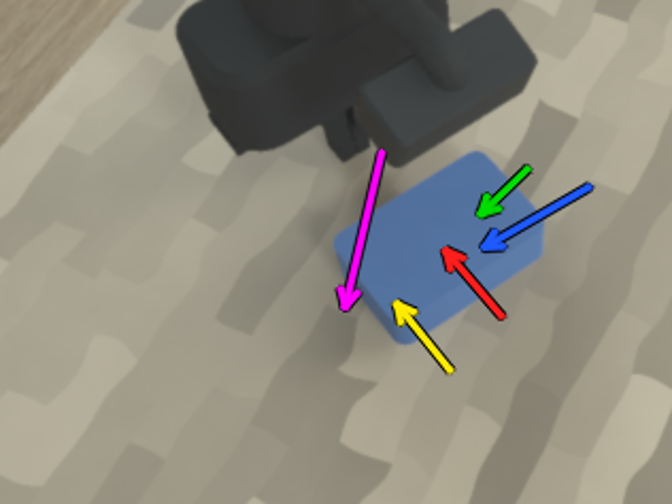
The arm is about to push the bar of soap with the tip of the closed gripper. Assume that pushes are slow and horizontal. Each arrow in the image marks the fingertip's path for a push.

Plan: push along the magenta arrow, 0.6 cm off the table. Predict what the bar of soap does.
It slides, and turns counterclockwise by about 30° (seen from above).
